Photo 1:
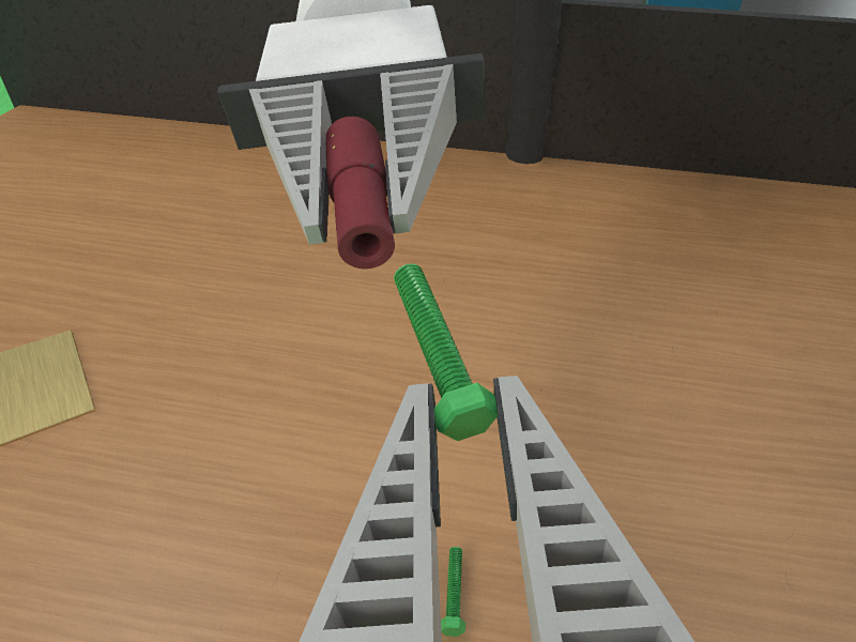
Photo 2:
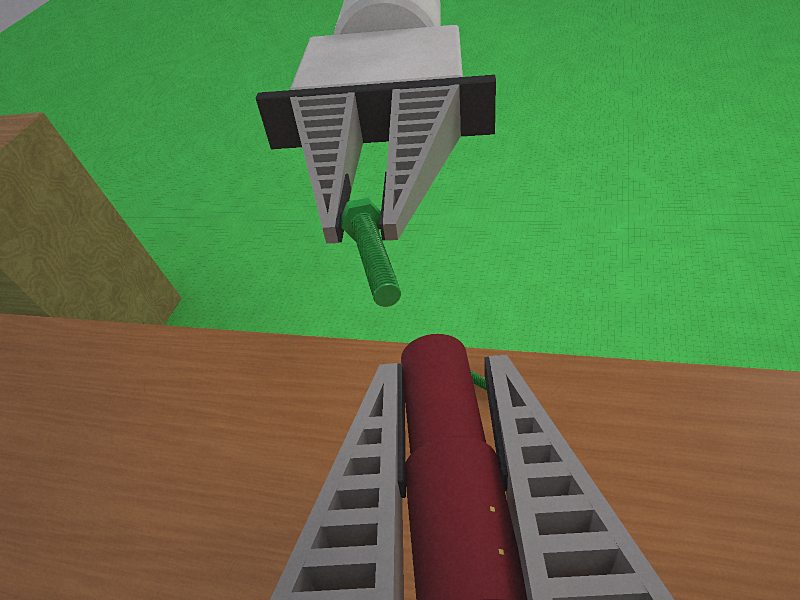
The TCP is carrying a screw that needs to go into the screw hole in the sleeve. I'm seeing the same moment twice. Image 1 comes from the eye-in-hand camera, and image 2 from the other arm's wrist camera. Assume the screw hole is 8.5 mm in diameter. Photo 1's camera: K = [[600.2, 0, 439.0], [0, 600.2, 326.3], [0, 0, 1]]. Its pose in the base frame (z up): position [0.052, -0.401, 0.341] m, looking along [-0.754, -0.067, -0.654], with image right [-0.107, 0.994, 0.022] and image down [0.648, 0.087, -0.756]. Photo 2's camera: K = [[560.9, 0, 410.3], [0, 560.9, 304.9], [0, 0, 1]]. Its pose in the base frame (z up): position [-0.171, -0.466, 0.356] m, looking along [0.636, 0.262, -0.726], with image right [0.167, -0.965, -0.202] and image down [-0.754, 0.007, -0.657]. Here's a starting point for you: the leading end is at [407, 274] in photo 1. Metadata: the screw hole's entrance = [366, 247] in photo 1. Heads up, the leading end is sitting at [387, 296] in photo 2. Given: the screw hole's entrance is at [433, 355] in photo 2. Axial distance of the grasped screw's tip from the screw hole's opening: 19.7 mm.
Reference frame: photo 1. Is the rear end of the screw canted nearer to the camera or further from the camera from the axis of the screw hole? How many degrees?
4° further
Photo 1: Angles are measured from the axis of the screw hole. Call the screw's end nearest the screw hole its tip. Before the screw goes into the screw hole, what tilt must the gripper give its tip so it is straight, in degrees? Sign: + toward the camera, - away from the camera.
-4°
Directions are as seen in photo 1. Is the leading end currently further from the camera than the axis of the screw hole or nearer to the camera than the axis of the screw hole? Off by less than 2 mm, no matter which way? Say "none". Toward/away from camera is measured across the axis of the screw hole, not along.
Nearer
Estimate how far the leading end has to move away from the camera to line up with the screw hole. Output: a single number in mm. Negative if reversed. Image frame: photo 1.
4.7
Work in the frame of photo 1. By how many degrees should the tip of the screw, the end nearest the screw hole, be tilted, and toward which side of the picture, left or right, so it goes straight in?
9° to the right
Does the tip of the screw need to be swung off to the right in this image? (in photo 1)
Yes.
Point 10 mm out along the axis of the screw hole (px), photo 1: [369, 270]
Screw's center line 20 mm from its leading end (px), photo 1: [431, 330]
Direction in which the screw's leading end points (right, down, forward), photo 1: [-0.31, -0.72, 0.62]
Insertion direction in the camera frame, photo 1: [-0.17, -0.71, 0.69]
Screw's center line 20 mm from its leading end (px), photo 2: [374, 257]
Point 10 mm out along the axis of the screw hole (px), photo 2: [429, 328]
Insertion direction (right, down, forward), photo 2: [0.09, 0.67, -0.74]
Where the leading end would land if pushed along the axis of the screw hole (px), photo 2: [392, 348]
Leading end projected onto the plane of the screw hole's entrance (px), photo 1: [398, 229]
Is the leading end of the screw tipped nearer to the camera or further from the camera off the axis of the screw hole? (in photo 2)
Nearer
